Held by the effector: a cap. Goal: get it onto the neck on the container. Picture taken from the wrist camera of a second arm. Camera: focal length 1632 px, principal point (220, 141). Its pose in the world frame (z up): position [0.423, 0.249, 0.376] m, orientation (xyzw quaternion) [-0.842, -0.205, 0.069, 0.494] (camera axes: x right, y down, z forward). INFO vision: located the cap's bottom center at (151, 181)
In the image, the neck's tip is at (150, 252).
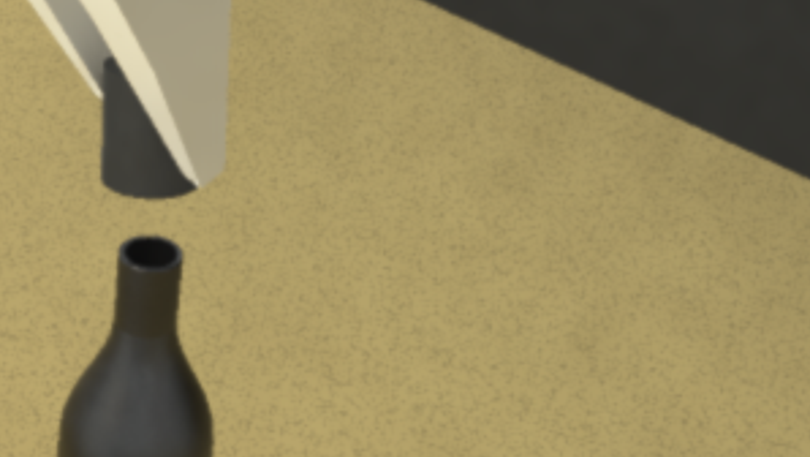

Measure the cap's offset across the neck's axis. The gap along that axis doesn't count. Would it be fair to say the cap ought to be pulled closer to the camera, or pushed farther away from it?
pulled
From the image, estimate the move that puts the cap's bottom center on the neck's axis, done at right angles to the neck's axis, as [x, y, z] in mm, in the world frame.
[1.6, -1.8, 0.0]
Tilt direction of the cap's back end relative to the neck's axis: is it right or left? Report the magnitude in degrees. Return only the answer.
Left, 2 degrees
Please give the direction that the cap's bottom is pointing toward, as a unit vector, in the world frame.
[0.11, -0.14, -0.98]
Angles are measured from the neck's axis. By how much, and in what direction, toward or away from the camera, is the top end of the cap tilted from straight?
10° away from the camera
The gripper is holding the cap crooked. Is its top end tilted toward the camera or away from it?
away
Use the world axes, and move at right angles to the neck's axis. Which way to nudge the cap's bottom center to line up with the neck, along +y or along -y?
-y
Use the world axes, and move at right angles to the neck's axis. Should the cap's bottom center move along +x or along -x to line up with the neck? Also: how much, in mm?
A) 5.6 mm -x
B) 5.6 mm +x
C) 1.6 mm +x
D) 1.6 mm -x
C
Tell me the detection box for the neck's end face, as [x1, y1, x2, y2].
[118, 234, 183, 271]
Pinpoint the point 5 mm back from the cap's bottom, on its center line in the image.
(152, 150)
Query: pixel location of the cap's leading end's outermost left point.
(100, 179)
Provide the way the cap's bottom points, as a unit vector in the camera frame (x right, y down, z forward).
[-0.04, 0.94, 0.34]
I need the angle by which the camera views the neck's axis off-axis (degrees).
56 degrees
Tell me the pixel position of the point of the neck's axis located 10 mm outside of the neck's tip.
(155, 198)
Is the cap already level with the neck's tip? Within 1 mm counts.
No
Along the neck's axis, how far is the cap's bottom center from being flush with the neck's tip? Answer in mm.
11.6 mm
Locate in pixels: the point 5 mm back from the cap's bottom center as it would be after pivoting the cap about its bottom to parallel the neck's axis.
(153, 153)
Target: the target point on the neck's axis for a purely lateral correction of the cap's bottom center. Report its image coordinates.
(155, 189)
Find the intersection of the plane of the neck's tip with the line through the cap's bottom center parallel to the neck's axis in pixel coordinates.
(146, 243)
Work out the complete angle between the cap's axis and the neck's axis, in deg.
10 degrees
